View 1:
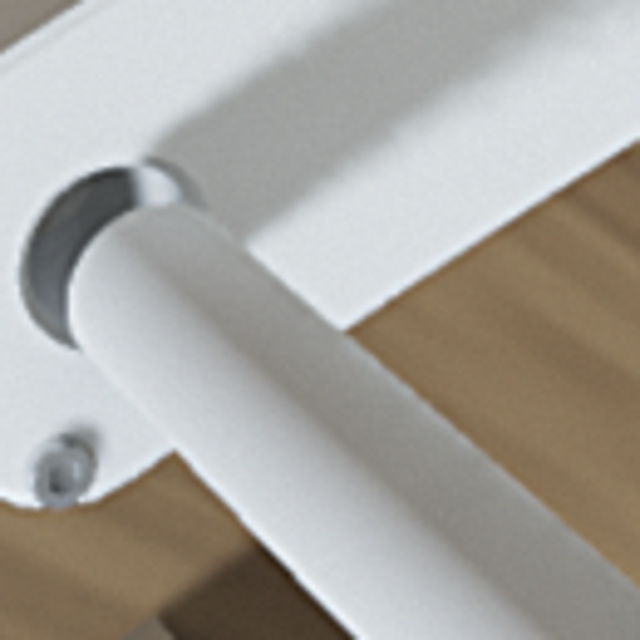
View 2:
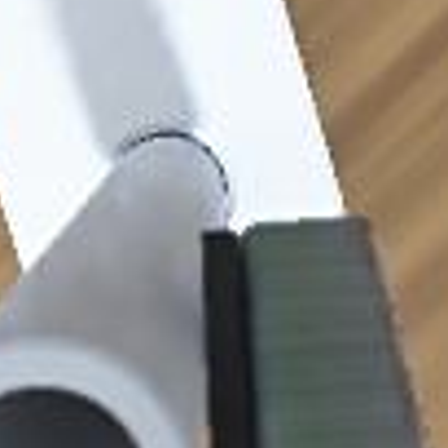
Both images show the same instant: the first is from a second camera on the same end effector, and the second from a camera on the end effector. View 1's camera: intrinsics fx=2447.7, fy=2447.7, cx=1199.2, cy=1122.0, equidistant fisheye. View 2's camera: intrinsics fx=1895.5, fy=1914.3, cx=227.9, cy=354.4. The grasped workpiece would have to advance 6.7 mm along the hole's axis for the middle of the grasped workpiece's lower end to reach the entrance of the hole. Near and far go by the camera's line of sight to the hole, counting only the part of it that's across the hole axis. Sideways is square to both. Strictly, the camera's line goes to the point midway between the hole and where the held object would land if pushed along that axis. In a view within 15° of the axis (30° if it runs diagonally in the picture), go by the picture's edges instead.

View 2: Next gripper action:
It's lined up and straight, so guide it straight in.
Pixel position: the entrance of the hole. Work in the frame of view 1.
(116,254)
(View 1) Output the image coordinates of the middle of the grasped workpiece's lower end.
(151,288)
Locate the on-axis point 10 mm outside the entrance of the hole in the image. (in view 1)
(169,306)
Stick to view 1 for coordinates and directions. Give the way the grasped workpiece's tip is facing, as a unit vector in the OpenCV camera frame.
[-0.67, -0.60, 0.44]
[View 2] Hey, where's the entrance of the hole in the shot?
(169,191)
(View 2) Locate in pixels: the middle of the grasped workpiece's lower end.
(166,196)
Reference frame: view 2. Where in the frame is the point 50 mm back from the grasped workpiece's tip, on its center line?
(141,256)
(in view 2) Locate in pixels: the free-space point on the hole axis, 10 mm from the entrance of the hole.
(165,200)
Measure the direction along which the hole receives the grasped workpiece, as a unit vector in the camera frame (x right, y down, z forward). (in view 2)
[0.01, -0.18, 0.98]
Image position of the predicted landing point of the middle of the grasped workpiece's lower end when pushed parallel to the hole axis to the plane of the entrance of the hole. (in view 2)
(168,190)
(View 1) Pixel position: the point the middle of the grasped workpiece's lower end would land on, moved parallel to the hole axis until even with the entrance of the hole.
(116,253)
